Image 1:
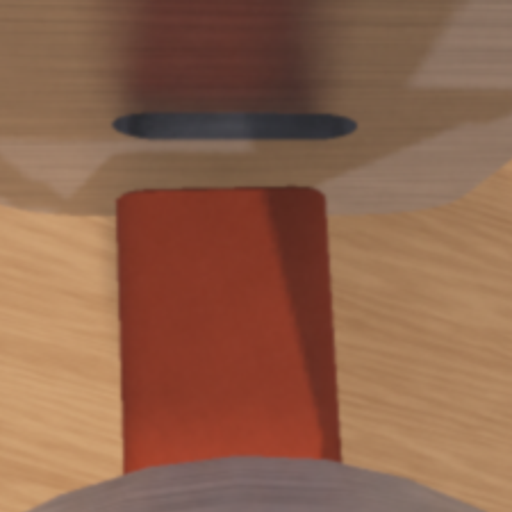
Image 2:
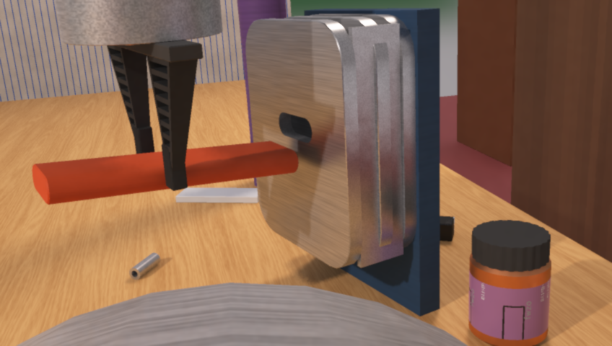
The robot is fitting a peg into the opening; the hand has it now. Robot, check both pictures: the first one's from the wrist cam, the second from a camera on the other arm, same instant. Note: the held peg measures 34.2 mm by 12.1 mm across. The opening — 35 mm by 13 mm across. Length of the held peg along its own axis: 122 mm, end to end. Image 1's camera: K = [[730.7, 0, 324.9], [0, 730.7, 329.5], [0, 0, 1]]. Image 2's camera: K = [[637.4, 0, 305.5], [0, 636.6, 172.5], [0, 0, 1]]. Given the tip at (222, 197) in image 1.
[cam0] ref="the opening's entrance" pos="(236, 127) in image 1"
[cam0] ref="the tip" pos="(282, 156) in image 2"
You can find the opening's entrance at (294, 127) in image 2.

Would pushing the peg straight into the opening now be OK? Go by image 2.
Not yet. Swing the peg's tail end 5° toward the bottom of the picture and 3° away from the viewer, pivoting on its tip. Roll it 2° anticlockwise, as seen from its tail end. Shift the peg 14 mm toward the top of the picture and 7 mm toward the viewer. Then push it straight in.
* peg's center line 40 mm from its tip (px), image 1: (233, 443)
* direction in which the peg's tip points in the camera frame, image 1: [-0.06, -0.99, 0.11]
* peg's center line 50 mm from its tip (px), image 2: (194, 166)
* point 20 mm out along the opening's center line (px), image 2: (260, 133)
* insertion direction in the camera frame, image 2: [0.86, -0.19, 0.48]
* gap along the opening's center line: 7 mm
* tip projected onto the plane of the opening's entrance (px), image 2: (293, 154)
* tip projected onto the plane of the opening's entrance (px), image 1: (221, 155)
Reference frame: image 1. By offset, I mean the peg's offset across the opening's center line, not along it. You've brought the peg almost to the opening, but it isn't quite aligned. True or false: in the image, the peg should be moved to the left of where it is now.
False
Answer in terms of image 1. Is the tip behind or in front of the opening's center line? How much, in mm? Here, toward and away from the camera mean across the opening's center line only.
behind, 15 mm
